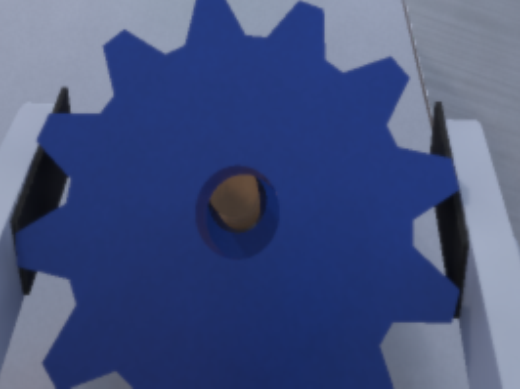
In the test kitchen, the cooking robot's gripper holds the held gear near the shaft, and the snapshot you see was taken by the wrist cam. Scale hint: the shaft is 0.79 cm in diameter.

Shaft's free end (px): (232, 189)
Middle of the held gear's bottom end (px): (243, 216)
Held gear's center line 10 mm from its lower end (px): (239, 212)
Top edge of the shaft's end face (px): (233, 162)
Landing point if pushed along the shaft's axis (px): (247, 224)
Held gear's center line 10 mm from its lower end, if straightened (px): (241, 210)
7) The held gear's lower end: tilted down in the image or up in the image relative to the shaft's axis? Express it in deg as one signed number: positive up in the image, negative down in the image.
1.6
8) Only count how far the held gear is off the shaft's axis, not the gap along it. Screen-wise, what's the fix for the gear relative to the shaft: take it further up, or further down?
Take it further up on the screen.
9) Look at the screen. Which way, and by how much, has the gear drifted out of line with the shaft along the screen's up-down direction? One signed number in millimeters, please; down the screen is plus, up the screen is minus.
+5 mm
